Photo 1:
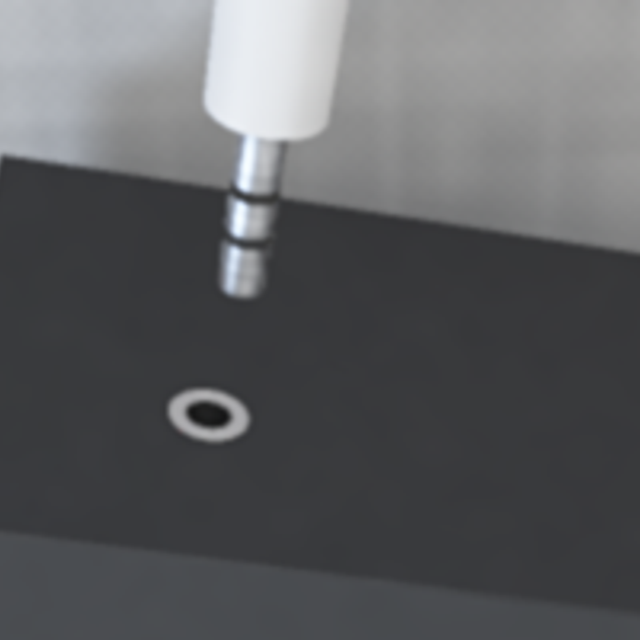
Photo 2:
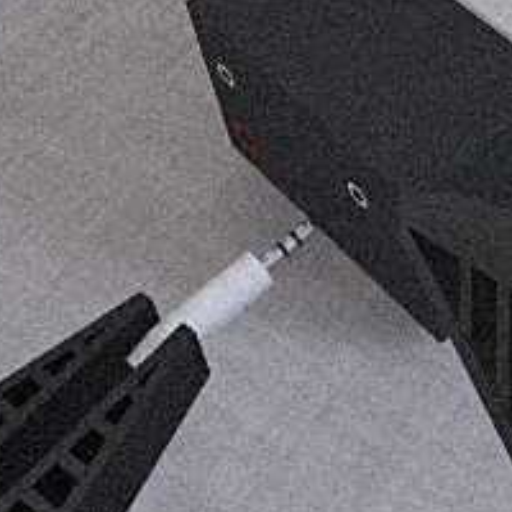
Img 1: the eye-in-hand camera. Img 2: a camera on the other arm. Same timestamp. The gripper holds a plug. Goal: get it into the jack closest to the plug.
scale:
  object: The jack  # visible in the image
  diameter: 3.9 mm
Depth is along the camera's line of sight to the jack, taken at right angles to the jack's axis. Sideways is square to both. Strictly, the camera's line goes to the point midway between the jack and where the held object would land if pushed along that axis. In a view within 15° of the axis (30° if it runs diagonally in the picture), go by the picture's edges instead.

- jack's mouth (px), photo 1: (208, 415)
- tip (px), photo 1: (240, 290)
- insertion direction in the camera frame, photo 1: [-0.17, 0.66, 0.73]
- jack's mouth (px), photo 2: (357, 194)
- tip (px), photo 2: (312, 225)
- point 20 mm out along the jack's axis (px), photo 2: (282, 253)
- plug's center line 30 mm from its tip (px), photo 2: (197, 319)
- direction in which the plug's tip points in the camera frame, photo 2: [0.73, -0.56, 0.39]
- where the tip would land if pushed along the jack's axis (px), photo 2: (354, 192)
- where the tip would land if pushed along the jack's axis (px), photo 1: (221, 414)
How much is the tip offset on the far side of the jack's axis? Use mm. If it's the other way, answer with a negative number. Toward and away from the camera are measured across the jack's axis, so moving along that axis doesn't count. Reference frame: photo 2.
1
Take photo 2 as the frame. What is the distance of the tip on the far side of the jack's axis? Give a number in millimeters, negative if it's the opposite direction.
1
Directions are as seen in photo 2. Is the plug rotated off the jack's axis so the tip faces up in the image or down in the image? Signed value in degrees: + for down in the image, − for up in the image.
-1
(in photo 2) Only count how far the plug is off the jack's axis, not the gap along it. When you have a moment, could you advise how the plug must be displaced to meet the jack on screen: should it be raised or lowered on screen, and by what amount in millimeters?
Lowered, 1 mm
